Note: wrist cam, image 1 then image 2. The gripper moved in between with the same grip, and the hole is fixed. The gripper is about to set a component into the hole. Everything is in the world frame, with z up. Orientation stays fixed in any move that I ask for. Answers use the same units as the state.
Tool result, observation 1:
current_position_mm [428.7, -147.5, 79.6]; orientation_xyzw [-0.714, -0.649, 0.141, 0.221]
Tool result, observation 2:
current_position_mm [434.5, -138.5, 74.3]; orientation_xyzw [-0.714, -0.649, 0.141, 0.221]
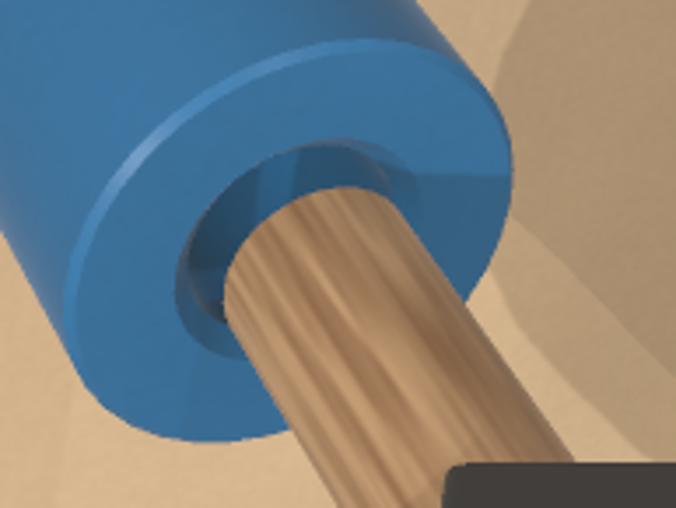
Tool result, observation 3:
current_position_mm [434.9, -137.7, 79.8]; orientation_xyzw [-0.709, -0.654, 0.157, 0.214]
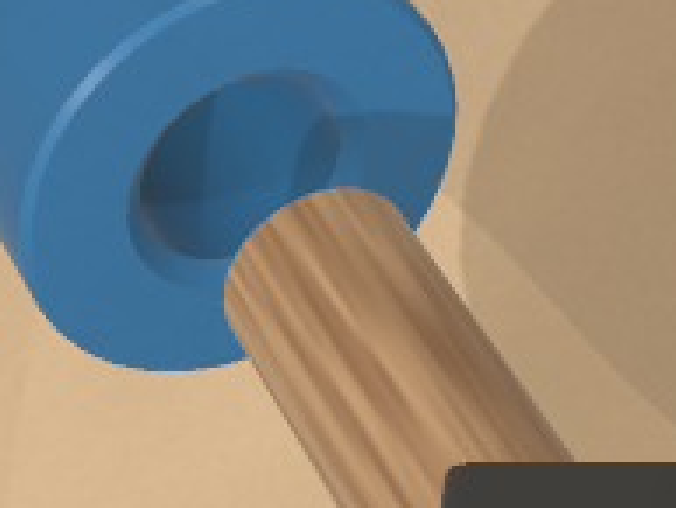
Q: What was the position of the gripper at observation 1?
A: [428.7, -147.5, 79.6]

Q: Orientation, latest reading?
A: [-0.709, -0.654, 0.157, 0.214]
